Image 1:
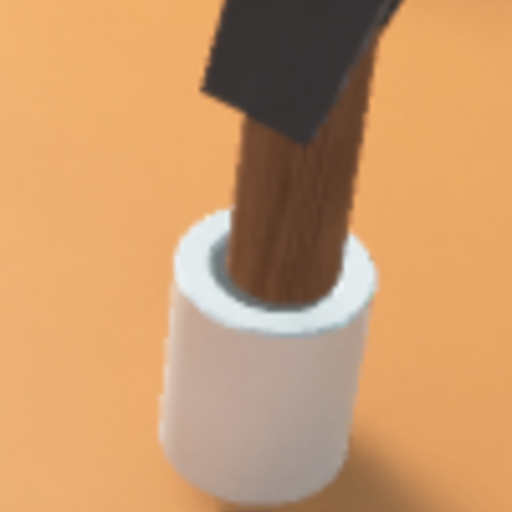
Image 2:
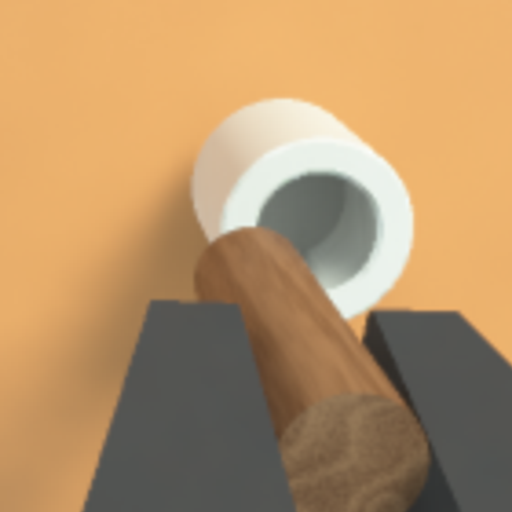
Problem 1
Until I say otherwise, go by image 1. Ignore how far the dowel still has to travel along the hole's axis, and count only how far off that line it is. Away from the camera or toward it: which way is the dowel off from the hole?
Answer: toward
